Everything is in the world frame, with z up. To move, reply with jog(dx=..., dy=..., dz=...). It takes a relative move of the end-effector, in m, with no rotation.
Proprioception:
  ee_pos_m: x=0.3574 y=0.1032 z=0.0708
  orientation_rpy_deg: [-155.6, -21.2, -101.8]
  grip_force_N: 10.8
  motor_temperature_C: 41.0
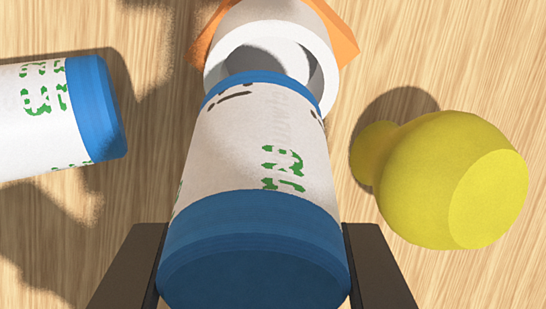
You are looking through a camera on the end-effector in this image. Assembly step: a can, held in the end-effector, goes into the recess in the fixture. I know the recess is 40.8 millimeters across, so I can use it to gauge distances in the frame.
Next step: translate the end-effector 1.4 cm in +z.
jog(dx=0.0000, dy=0.0000, dz=0.0140)
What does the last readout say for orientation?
[-155.6, -21.2, -101.8]
